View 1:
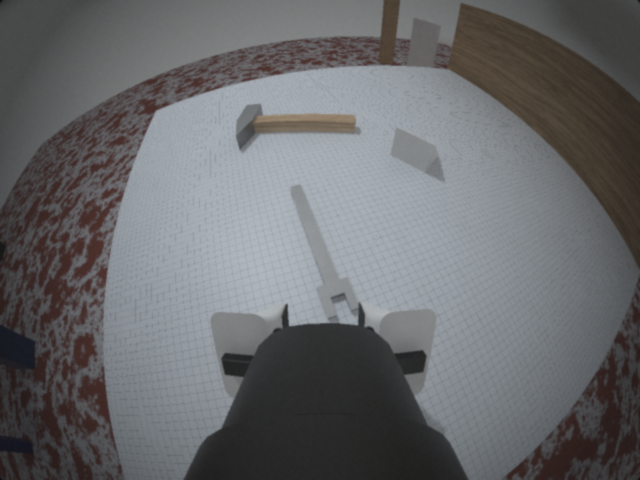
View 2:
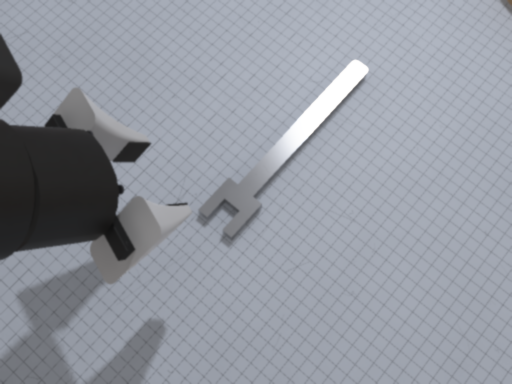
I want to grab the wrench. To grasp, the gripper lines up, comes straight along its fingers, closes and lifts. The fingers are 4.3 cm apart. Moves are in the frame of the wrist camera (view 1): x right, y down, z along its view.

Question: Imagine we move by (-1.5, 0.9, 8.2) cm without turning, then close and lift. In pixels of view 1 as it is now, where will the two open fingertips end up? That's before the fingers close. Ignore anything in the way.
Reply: (283, 298) and (328, 298)

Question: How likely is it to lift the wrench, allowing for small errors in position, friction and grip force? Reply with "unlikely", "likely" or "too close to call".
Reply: unlikely

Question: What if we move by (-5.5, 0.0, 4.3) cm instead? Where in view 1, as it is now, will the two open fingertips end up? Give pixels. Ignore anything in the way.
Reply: (229, 297) and (280, 299)

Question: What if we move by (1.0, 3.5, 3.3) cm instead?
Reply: (308, 345) and (363, 344)

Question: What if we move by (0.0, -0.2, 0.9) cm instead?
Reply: (290, 310) and (356, 309)

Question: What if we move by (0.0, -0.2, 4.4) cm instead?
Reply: (295, 297) and (349, 296)
